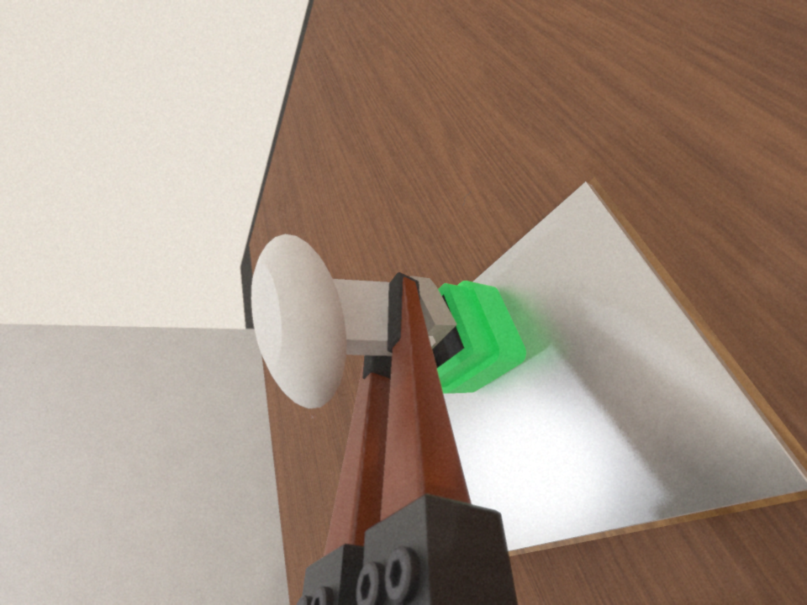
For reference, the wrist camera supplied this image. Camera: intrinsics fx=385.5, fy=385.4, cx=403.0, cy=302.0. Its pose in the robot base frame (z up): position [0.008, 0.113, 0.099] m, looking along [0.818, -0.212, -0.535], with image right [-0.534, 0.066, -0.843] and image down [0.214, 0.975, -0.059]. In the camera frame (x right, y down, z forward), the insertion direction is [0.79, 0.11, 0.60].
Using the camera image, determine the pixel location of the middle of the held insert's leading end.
(432, 319)

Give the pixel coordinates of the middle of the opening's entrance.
(434, 335)

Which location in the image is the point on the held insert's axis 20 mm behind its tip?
(377, 317)

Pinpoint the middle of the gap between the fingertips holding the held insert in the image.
(392, 296)

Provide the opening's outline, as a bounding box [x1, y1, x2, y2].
[409, 293, 464, 377]

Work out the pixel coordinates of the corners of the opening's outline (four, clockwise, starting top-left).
(409, 325), (443, 293), (464, 348), (425, 377)

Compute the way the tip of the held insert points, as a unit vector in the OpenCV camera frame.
[0.77, 0.06, 0.63]

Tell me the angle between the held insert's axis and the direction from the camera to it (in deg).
46

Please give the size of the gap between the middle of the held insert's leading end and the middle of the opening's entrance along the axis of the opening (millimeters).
1

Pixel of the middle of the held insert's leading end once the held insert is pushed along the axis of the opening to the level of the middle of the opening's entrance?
(435, 319)

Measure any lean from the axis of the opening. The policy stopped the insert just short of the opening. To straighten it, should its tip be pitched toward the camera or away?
Its tip should be pitched toward the camera.

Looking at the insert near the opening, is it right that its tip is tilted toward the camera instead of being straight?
No

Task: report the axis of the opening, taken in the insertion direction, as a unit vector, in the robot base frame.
[0.09, 0.04, -1.00]

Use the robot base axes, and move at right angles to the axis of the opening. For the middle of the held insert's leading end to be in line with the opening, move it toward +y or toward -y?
+y

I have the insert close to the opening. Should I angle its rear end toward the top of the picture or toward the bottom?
Top

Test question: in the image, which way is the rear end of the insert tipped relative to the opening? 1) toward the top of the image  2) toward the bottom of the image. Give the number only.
2

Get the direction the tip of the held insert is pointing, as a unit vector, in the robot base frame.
[0.12, -0.03, -0.99]

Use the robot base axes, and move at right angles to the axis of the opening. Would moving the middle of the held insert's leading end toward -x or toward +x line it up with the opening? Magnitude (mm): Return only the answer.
1 mm +x

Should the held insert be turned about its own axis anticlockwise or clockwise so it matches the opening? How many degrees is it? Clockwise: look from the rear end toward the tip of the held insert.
5 degrees clockwise

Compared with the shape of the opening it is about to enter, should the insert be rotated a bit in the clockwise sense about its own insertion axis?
Yes

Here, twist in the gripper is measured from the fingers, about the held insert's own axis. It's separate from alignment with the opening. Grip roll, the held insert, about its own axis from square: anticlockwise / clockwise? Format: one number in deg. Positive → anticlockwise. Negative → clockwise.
0

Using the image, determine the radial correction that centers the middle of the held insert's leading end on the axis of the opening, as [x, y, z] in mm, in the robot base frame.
[0.6, 4.8, 0.2]
